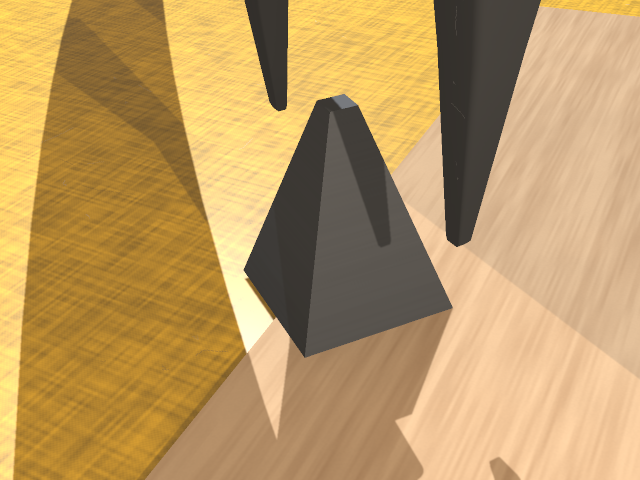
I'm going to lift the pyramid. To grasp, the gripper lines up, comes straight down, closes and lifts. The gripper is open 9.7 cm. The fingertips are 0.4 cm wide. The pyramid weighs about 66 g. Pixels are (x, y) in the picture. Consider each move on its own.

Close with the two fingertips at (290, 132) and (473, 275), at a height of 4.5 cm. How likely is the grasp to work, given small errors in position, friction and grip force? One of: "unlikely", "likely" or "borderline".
likely

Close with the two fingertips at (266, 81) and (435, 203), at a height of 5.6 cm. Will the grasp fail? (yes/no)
no

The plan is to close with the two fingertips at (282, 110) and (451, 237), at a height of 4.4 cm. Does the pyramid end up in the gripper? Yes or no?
Yes

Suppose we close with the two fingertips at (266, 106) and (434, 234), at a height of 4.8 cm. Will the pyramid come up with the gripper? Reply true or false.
true

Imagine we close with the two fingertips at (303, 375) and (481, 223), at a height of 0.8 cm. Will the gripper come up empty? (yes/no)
yes

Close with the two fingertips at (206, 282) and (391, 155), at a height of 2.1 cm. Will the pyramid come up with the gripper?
No

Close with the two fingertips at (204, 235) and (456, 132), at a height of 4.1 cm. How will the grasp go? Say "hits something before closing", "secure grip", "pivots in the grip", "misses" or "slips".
secure grip
